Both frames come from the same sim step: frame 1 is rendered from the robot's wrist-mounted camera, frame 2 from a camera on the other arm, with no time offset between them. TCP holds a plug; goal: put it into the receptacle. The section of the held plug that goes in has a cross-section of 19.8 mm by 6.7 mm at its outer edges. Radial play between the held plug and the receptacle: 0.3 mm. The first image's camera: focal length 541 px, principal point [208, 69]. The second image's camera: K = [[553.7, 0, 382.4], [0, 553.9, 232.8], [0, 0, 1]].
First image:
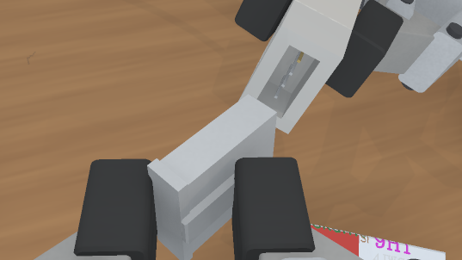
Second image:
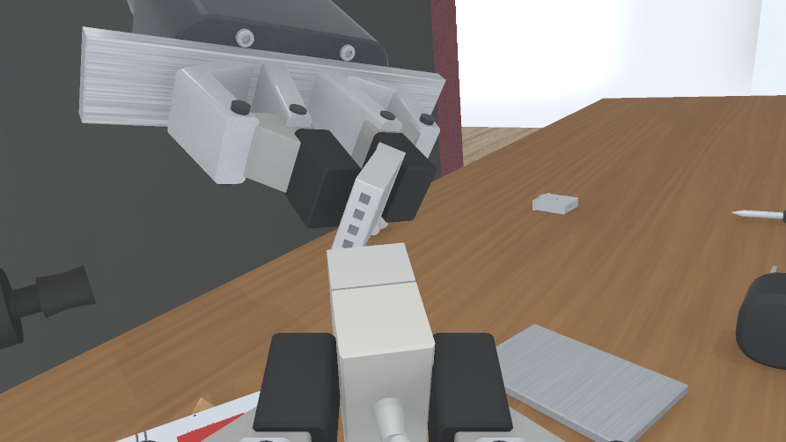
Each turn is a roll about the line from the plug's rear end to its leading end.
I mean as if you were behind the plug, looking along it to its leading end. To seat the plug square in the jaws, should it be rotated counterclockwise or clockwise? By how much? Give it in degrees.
2° clockwise
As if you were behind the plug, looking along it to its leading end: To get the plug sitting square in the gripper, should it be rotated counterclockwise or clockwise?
Clockwise
